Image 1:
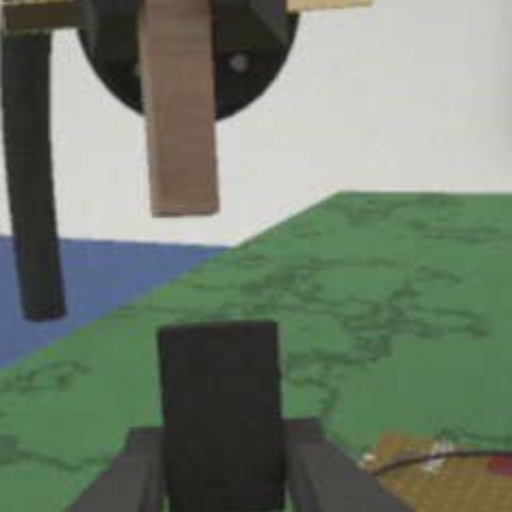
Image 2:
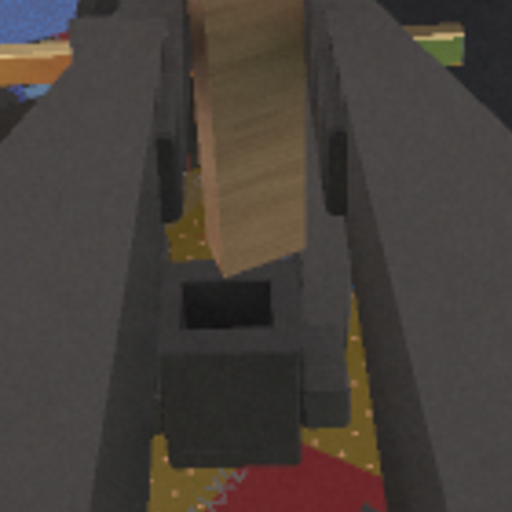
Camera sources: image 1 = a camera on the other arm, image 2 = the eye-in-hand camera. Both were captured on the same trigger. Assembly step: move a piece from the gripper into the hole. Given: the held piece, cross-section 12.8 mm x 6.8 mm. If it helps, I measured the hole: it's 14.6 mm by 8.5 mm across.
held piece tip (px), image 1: (185, 215)
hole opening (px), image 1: (217, 323)
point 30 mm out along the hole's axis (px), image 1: (208, 170)
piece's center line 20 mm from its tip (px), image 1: (179, 113)
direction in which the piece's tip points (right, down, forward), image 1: [0.06, 0.99, 0.13]
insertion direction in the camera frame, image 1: [0.06, 0.99, 0.13]
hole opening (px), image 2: (225, 303)
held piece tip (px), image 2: (255, 245)
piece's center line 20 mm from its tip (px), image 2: (252, 156)
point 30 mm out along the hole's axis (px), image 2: (217, 186)
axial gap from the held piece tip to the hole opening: 22 mm
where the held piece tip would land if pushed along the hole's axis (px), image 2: (259, 329)
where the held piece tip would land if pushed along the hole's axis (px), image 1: (192, 323)
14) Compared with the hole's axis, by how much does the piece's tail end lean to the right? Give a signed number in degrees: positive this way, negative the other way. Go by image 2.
0
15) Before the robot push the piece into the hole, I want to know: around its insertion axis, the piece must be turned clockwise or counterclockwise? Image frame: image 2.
Clockwise
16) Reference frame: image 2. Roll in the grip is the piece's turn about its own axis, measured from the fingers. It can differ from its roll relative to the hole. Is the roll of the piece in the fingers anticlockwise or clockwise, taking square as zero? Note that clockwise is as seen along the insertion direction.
anticlockwise
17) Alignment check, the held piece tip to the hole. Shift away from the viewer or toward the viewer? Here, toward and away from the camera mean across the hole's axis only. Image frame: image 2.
away
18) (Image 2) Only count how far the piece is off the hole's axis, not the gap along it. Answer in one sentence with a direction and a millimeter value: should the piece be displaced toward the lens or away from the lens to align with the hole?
It should be displaced 5 mm away from the lens.
